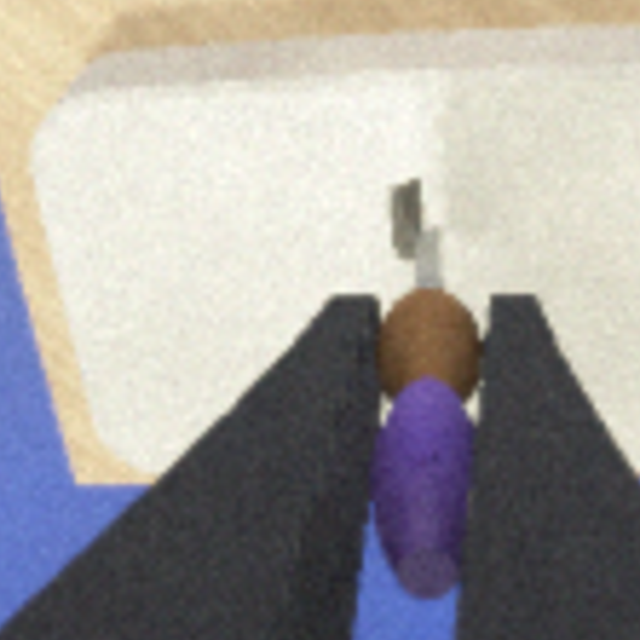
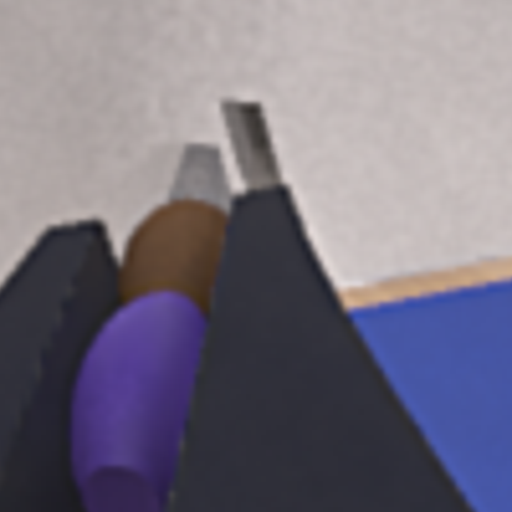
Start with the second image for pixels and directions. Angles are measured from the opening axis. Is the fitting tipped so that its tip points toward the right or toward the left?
Its tip points toward the right.
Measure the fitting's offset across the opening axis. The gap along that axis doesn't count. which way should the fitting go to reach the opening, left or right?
right
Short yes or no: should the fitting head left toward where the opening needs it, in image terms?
No
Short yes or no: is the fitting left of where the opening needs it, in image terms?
Yes
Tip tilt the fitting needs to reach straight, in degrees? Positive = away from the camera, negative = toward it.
-3°
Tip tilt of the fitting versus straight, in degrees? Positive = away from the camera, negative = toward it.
+3°
